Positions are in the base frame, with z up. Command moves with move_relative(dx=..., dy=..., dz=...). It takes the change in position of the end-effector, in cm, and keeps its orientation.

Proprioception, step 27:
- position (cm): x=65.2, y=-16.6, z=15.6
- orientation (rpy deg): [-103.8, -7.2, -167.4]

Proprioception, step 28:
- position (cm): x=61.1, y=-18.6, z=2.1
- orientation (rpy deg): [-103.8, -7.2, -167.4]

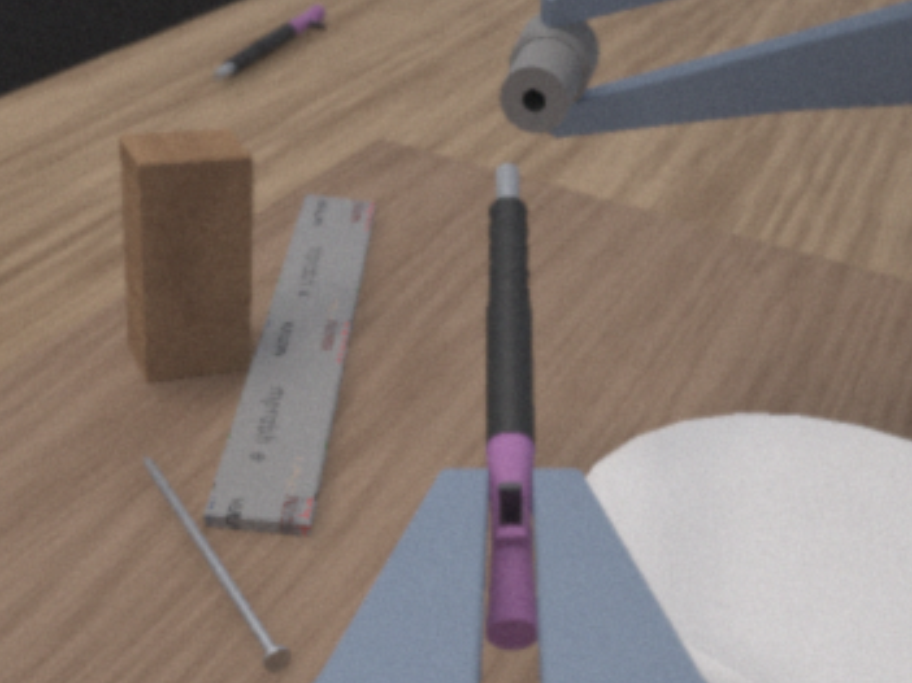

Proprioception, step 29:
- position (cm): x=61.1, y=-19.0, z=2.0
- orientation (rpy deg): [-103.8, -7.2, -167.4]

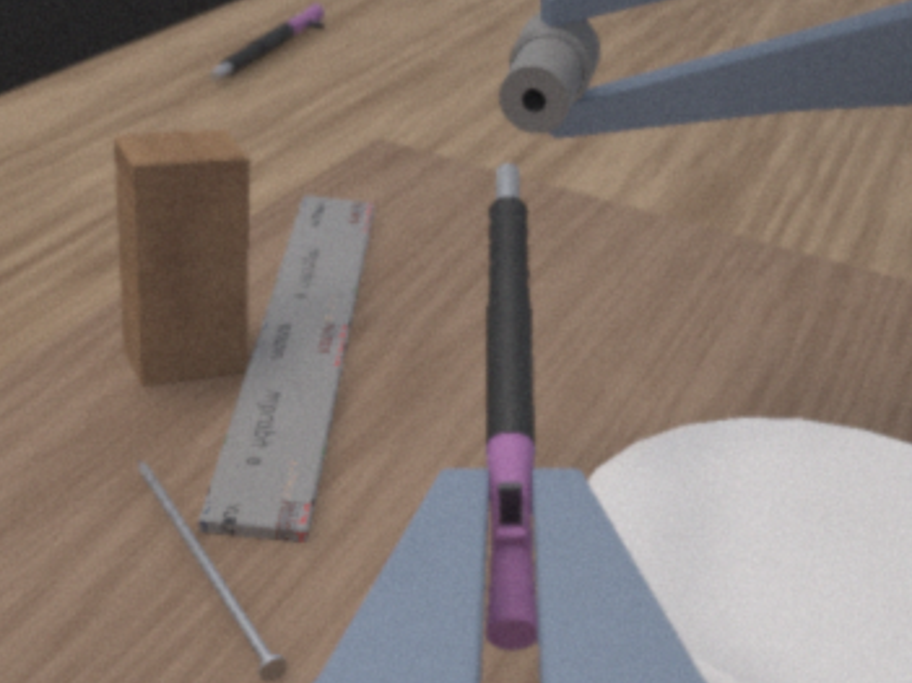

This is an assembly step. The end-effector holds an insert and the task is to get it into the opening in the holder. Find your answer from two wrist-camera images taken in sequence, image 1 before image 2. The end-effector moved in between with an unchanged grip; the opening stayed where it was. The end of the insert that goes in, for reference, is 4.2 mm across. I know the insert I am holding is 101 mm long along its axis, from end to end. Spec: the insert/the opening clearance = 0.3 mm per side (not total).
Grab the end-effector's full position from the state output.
x=61.1, y=-19.0, z=2.0

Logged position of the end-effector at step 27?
x=65.2, y=-16.6, z=15.6

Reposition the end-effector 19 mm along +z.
move_relative(dx=0.0, dy=0.0, dz=1.9)
